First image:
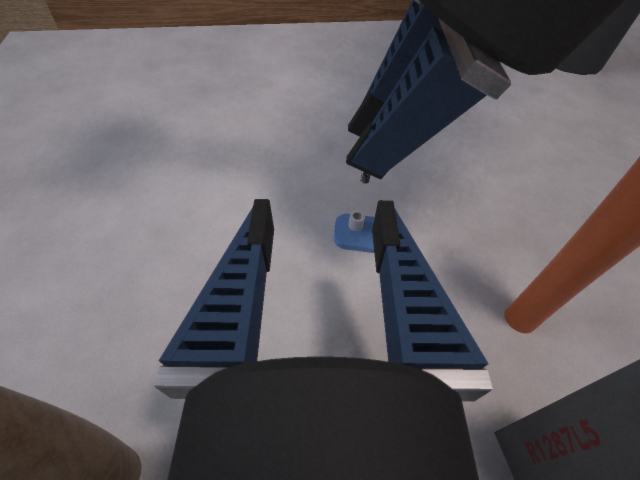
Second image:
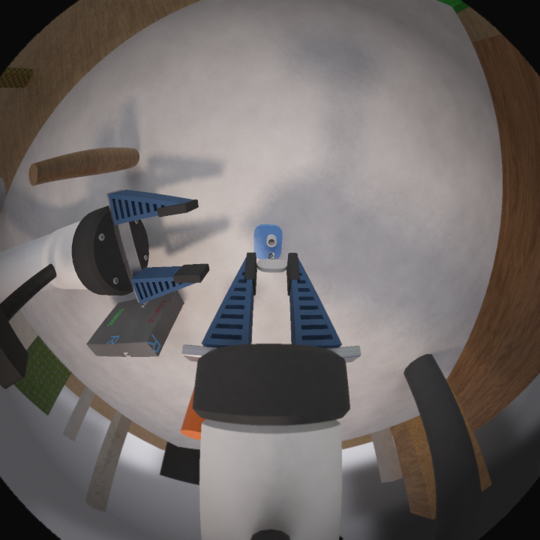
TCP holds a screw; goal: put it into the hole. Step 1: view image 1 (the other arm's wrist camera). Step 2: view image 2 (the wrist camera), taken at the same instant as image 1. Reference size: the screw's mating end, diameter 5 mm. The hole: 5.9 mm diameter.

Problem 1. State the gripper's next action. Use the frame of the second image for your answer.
It's lined up and straight, so slide it straight in.
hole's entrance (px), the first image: x=357, y=215
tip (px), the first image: x=364, y=181
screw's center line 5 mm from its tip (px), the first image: x=366, y=173
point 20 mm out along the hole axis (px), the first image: x=362, y=190
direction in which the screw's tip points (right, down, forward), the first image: [-0.06, 0.64, 0.76]
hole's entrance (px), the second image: x=271, y=242
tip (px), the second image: x=271, y=255
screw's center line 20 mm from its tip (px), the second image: x=271, y=267
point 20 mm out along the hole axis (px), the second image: x=271, y=251
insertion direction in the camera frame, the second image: [0.00, -0.51, 0.86]
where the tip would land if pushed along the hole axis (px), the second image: x=271, y=242
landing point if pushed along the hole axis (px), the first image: x=357, y=215
